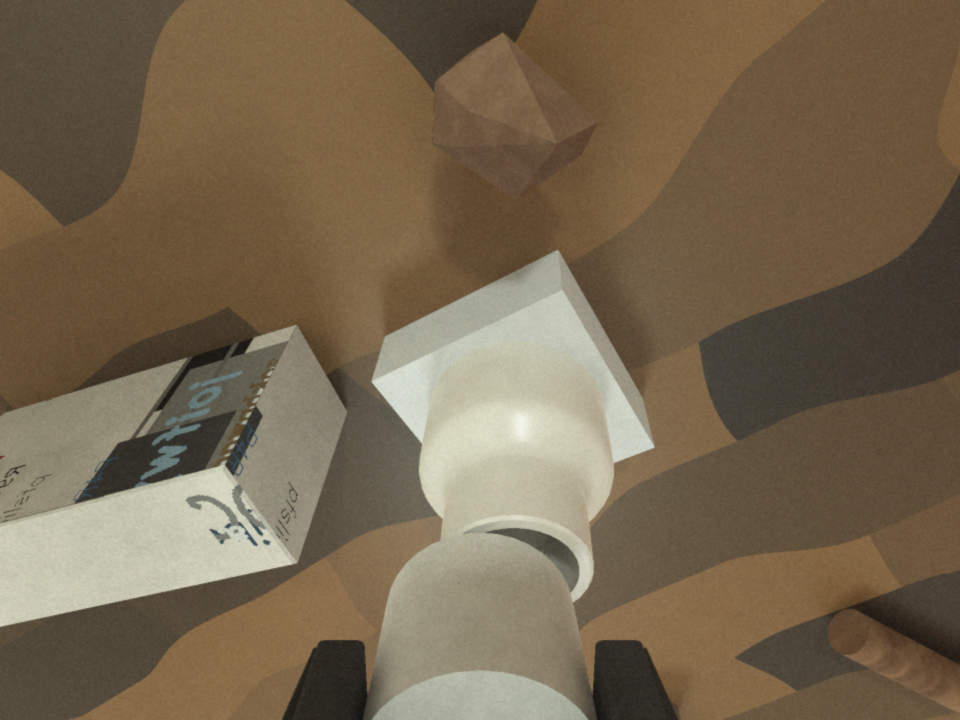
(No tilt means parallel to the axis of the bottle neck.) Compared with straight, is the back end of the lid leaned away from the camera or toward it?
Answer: Toward the camera
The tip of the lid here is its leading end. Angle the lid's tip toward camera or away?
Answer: toward
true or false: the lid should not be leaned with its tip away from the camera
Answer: true
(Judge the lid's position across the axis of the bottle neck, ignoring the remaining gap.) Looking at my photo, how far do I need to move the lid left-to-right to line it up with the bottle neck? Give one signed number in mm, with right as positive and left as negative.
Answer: +6 mm
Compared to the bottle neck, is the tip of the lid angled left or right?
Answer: Left.
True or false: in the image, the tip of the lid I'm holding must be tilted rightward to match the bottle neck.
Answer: True
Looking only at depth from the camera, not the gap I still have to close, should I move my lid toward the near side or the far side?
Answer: Toward the near side.
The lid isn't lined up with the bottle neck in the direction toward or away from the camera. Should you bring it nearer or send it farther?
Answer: Nearer
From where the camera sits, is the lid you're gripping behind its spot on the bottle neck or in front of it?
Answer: Behind
